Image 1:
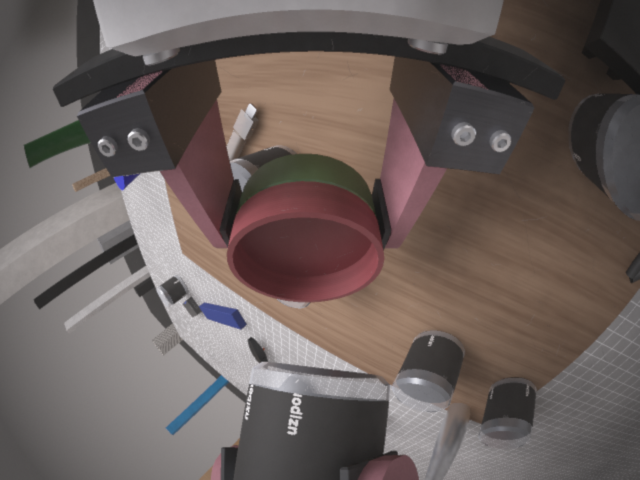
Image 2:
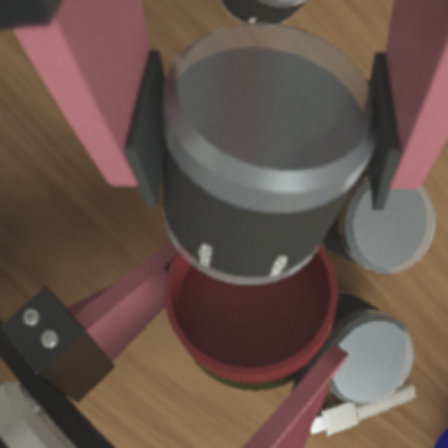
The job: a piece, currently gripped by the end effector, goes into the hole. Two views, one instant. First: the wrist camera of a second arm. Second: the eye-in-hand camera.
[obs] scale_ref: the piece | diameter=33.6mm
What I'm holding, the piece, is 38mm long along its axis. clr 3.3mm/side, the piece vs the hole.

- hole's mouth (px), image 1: (305, 268)
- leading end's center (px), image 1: (321, 372)
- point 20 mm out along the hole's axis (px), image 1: (304, 338)
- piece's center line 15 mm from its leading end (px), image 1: (313, 430)
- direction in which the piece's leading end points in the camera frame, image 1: [0.13, -0.84, 0.53]
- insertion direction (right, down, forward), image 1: [-0.02, -0.78, 0.63]
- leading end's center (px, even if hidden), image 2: (244, 212)
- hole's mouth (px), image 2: (250, 289)
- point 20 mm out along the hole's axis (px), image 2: (244, 255)
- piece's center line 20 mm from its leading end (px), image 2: (258, 157)
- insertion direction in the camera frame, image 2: [-0.05, 0.55, 0.83]
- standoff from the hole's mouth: 27.7 mm
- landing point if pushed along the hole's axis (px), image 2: (251, 265)
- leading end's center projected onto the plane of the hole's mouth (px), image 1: (319, 277)
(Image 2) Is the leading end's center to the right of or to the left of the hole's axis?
right
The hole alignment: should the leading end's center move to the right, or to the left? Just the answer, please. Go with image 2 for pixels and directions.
left
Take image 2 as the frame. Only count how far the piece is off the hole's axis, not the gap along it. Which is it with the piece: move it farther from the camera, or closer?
Move it closer to the camera, 6.3 mm.
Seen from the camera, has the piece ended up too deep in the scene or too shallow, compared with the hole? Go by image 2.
Too deep
